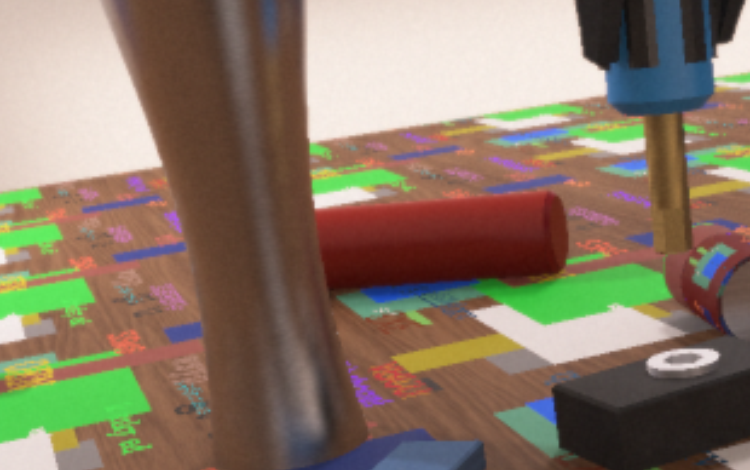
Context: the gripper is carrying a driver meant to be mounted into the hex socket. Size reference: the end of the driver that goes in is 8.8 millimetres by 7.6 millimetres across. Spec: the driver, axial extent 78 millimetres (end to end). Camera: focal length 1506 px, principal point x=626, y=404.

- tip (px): x=674, y=251
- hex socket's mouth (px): x=683, y=358
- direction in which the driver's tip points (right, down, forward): [0.09, 0.96, 0.27]
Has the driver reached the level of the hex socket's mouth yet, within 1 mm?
no
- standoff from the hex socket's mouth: 23.7 mm
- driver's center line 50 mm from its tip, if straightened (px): x=650, y=19
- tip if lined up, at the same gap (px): x=672, y=255
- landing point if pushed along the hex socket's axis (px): x=684, y=354
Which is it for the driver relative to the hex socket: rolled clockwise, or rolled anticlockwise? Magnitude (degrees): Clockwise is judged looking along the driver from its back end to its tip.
Can't tell exactly from this view: probably between 20° clockwise and 9° anticlockwise. A closer look or another angle would help.
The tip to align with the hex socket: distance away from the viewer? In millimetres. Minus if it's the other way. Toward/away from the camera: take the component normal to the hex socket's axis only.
-3.8
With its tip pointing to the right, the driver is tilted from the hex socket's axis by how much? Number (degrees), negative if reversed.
-1
